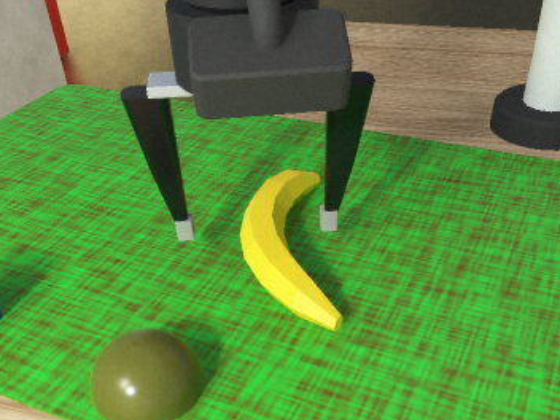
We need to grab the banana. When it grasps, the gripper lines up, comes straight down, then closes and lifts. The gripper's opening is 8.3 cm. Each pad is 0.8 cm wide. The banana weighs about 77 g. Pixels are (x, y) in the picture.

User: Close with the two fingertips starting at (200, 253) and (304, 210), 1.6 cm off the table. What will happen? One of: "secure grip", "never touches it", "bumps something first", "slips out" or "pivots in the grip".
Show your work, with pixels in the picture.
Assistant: Way in: clear.
The fingers overlap it by 1.0 cm from their tips.
They meet a corner or a slope.
That's too steep for friction to hold.
Answer: slips out
